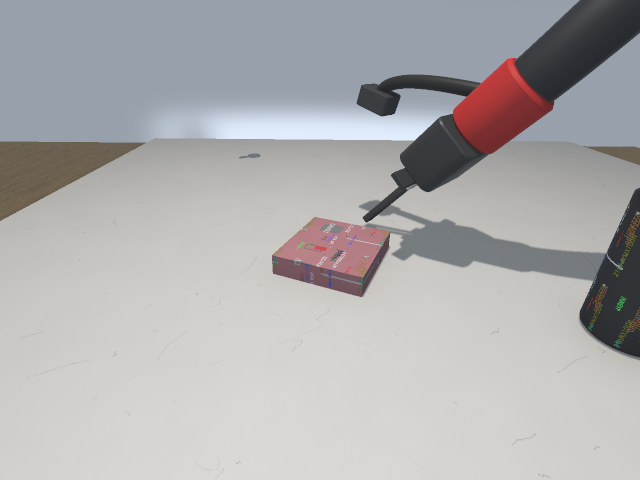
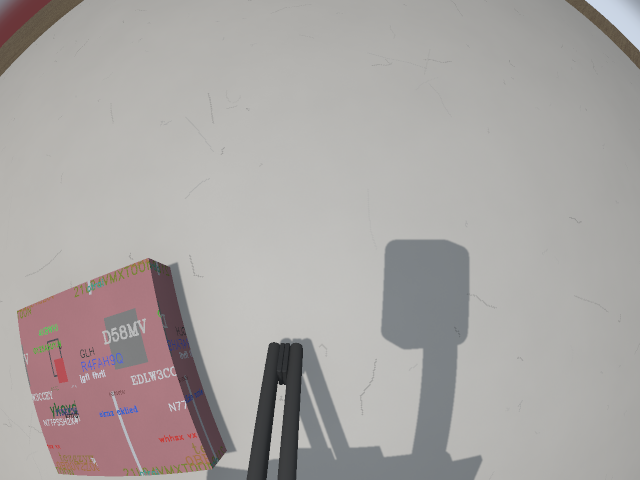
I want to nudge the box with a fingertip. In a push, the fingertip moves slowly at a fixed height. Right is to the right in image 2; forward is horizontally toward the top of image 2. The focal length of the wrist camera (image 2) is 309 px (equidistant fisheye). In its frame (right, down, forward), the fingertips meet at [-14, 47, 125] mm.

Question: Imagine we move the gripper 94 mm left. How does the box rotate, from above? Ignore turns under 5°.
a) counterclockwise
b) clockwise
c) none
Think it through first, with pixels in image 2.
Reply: The push goes from [285, 349] to [104, 331].
In image 2, it goes mostly left.
The center of mass is at [101, 381].
The push's line passes above the center of mass.
Pushing left, above the center of mass, turns it counterclockwise.
Answer: a

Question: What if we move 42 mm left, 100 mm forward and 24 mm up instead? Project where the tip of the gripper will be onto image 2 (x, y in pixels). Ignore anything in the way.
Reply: [199, 119]
